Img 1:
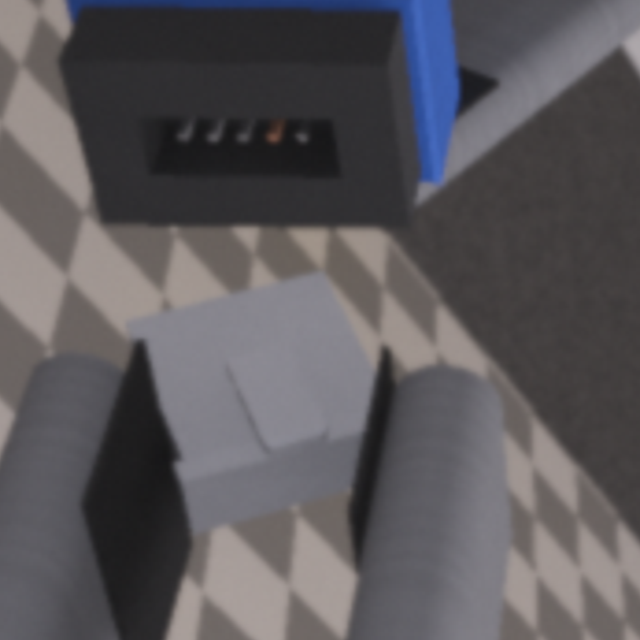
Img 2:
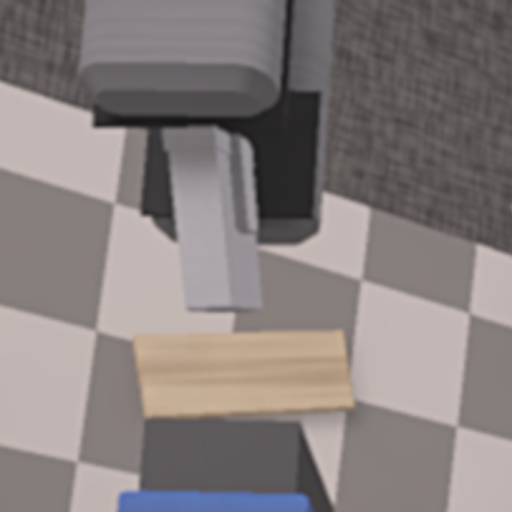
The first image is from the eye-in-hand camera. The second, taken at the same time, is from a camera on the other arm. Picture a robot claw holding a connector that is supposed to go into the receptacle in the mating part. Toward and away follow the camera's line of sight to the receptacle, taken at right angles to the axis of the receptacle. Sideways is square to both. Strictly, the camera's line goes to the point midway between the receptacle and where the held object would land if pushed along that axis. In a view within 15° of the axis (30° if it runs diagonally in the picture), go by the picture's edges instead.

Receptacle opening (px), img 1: (239, 148)
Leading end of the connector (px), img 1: (228, 317)
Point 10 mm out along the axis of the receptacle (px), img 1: (216, 220)
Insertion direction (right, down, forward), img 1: [0.01, -0.73, 0.68]
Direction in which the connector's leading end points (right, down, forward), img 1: [-0.44, -0.71, 0.56]
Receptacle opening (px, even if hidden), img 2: (247, 466)
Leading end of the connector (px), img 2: (225, 311)
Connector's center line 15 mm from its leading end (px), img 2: (212, 171)
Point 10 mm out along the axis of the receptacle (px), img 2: (253, 384)
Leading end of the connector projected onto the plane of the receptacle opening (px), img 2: (214, 460)
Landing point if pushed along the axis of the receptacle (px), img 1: (268, 181)
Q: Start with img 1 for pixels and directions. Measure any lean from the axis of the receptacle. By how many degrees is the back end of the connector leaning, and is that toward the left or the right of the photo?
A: 26°, toward the right.
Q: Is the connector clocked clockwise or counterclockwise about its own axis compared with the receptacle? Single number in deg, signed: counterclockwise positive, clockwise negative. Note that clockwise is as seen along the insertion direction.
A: -2
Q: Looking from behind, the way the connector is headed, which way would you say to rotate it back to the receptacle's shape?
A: Counterclockwise.
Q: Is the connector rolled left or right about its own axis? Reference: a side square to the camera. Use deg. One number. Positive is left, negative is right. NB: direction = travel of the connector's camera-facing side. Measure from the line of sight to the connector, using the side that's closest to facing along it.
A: -11
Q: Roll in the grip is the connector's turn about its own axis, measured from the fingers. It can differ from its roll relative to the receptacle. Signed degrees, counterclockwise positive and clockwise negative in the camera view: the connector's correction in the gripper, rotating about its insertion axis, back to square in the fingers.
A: 2°
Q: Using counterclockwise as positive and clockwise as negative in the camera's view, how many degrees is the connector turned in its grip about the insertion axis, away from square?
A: -2°
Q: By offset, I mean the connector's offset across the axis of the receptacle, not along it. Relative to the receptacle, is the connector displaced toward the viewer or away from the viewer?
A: Away from the viewer
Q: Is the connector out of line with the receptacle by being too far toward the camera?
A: No
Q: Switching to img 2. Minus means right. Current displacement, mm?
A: 3.6 mm
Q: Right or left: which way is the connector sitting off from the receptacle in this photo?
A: left
